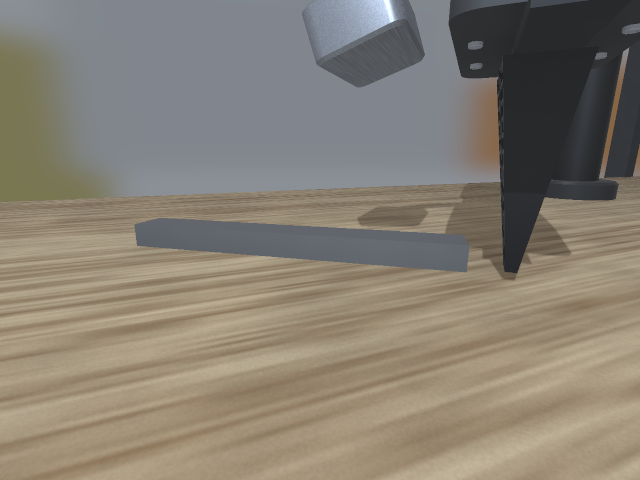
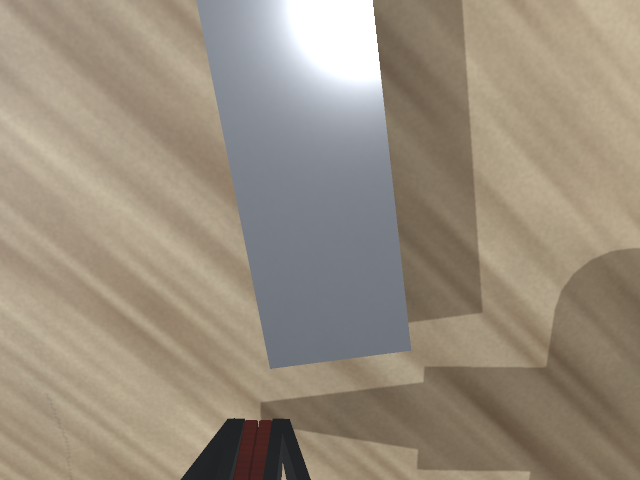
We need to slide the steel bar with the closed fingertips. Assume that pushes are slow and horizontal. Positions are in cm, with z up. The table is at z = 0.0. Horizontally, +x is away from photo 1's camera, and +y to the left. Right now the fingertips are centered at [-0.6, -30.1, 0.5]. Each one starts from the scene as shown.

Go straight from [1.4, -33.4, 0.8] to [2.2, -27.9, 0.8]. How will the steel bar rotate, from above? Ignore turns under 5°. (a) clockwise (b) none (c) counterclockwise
b

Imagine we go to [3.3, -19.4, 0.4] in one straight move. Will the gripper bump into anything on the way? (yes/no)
yes

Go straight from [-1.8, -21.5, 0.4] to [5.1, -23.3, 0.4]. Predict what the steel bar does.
It slides, and turns counterclockwise by about 25° (seen from above).

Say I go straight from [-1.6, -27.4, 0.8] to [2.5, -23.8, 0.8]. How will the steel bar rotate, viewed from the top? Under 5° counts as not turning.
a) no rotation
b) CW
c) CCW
c

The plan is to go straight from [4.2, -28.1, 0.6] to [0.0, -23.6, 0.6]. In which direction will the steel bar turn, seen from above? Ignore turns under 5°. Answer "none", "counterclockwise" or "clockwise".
clockwise

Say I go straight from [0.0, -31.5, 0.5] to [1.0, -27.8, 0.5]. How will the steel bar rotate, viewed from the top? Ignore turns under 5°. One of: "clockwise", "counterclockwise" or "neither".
neither

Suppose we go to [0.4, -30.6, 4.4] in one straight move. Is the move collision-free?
Yes
